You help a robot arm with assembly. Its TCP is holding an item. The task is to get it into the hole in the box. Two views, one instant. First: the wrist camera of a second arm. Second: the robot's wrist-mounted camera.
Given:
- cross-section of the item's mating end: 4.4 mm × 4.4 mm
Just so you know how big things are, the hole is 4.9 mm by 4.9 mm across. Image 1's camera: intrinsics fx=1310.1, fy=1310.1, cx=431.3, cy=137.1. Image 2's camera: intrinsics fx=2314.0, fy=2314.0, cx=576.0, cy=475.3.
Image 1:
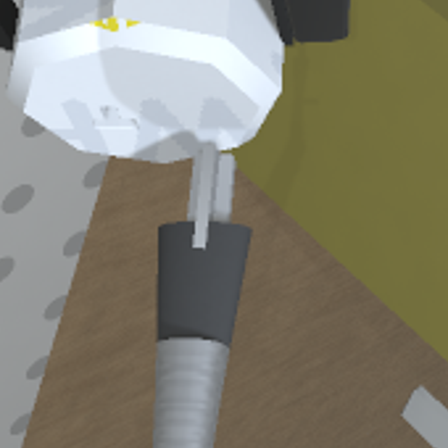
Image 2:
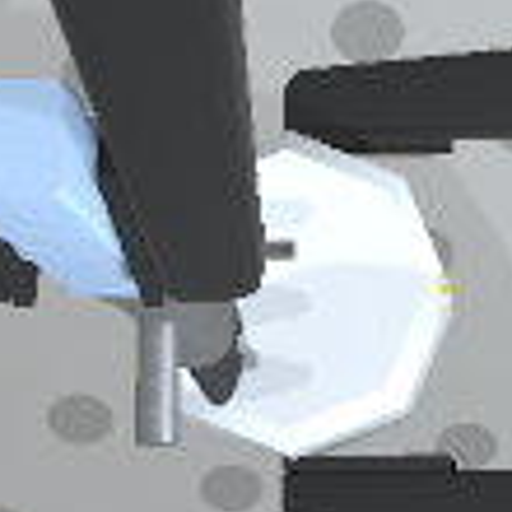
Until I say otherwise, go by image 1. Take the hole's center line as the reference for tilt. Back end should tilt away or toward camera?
toward

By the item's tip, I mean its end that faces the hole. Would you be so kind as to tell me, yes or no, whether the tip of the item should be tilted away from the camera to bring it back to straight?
Yes

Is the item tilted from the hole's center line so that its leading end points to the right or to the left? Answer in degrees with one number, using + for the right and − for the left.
2

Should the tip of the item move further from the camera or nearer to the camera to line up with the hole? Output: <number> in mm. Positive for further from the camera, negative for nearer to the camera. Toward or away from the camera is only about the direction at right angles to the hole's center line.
-0.2

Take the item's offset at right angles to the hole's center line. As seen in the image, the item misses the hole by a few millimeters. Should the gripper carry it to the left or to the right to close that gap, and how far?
To the left, 11.2 mm

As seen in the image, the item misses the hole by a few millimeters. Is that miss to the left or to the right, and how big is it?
To the right, 11.2 mm
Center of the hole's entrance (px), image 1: (111, 117)
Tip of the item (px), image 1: (213, 152)
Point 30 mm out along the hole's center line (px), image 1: (82, 383)
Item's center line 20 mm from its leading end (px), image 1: (195, 327)
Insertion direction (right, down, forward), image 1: [-0.02, -0.88, 0.47]
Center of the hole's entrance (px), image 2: (268, 248)
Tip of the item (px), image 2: (234, 363)
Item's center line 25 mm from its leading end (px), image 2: (186, 316)
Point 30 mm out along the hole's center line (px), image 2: (236, 188)
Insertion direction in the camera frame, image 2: [-0.05, 0.06, 1.00]
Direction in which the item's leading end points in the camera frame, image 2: [0.00, 0.10, 0.99]
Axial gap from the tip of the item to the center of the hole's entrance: 3.1 mm
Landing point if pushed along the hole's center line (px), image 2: (238, 367)
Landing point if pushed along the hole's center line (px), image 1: (214, 127)

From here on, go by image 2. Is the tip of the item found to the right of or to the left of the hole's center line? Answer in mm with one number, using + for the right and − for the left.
-2.7
